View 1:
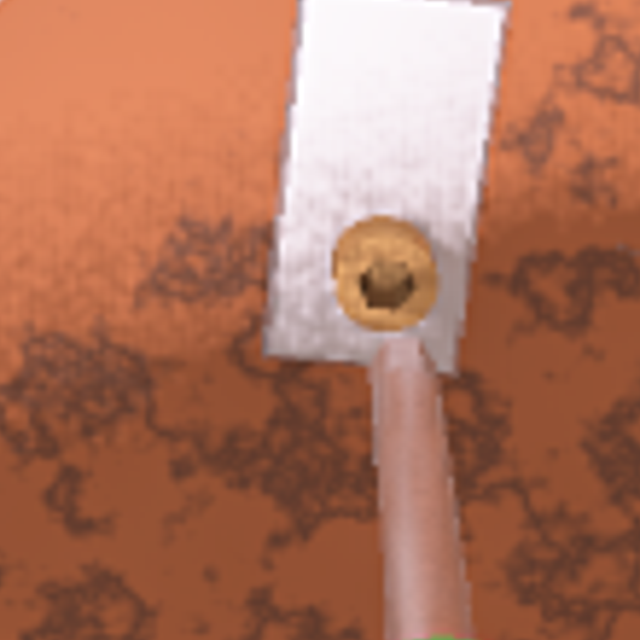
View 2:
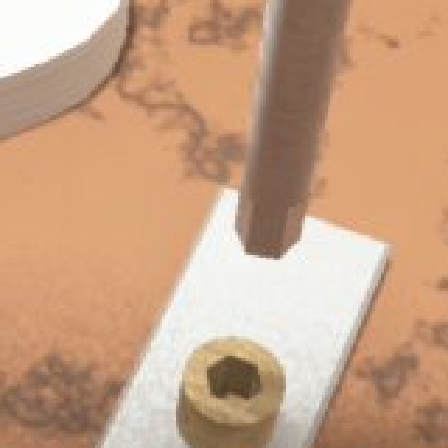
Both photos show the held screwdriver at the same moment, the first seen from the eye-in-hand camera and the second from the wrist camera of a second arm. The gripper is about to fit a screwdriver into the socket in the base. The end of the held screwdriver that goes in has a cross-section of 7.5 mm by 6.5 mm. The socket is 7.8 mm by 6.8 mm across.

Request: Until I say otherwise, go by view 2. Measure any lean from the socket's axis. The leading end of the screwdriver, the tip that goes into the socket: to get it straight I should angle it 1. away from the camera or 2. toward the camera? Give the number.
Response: 2
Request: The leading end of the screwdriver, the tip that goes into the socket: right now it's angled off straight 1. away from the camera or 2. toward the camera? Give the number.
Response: 1
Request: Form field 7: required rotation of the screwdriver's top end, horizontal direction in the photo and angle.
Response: Right, 2°
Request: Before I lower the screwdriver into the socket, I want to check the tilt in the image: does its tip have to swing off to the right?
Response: No
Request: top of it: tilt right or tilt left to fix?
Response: right
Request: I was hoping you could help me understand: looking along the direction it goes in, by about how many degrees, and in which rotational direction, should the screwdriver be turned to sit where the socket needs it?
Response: 9° clockwise
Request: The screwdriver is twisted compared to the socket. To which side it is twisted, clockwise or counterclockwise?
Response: Counterclockwise
